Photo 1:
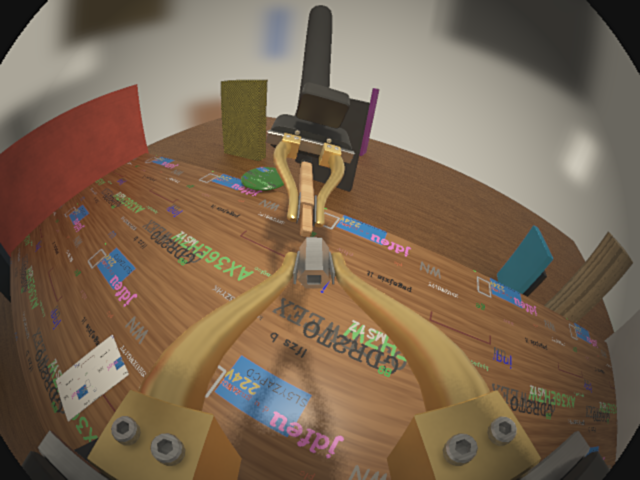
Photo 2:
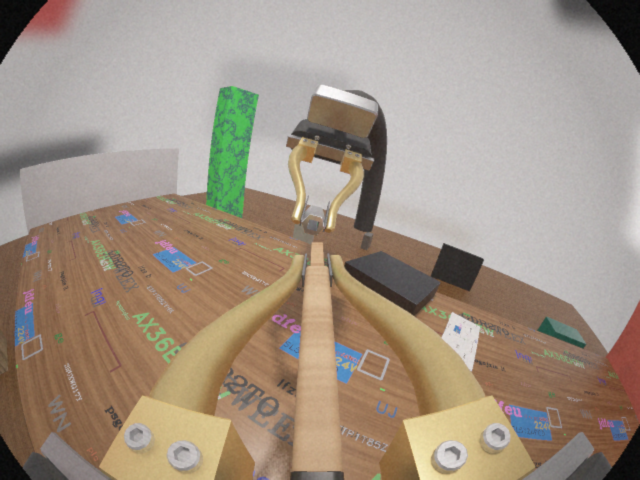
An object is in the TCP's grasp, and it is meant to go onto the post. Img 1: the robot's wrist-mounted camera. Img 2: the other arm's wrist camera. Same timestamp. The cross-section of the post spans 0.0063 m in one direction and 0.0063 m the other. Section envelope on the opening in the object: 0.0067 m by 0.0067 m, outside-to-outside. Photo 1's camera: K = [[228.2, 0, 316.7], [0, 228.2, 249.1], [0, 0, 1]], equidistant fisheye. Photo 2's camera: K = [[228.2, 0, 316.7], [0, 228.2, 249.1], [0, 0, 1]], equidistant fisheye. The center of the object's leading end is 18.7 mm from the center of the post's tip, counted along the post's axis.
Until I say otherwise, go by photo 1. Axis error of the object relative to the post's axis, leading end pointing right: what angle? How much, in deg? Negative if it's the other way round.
2
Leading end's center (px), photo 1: (314, 247)
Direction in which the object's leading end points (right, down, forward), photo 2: [-0.03, 0.43, -0.90]
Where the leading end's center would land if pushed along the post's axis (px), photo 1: (313, 226)
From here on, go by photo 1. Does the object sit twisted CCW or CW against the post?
It sits twisted 16° CCW.
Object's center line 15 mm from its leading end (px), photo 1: (314, 267)
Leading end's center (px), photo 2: (313, 225)
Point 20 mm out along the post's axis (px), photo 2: (317, 233)
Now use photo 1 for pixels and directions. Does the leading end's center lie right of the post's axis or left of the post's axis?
Right
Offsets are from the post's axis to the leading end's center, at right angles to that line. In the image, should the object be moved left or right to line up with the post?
Left
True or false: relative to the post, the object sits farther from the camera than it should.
False
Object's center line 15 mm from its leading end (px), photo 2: (314, 218)
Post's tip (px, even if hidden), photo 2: (317, 246)
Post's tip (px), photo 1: (306, 233)
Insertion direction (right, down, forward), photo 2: [0.00, 0.45, -0.89]
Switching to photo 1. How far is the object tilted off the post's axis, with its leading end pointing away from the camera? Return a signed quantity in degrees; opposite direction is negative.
-1
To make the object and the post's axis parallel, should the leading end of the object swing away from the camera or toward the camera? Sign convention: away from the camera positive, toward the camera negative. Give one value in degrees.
1
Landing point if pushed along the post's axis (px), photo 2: (312, 236)
